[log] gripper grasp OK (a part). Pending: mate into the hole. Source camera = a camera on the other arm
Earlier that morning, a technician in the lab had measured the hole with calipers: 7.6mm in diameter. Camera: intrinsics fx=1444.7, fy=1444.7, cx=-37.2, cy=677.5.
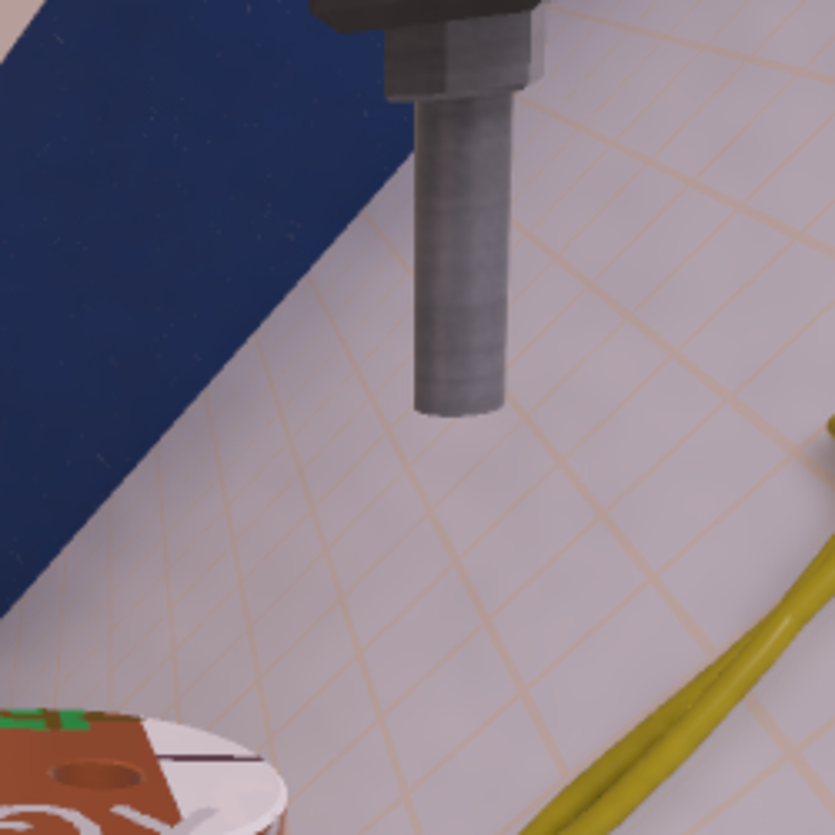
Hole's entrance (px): (96,773)
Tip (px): (458,405)
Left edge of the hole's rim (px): (52,769)
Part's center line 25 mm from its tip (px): (464,67)
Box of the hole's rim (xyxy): [51, 759, 142, 788]
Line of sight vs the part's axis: 75 deg
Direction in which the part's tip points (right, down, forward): [0.13, 0.90, 0.41]
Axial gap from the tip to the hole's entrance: 30.7 mm
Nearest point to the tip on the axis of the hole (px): (111,402)
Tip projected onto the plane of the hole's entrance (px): (422,769)

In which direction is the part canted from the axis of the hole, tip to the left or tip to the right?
Right

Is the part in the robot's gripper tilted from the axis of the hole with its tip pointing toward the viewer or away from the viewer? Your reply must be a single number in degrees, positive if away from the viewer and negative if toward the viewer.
11

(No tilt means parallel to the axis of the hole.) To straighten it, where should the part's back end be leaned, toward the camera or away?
It should be leaned away from the camera.

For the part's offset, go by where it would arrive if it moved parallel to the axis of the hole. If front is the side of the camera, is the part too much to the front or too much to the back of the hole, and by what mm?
Too much to the back, 8.1 mm.

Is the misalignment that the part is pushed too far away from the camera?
Yes
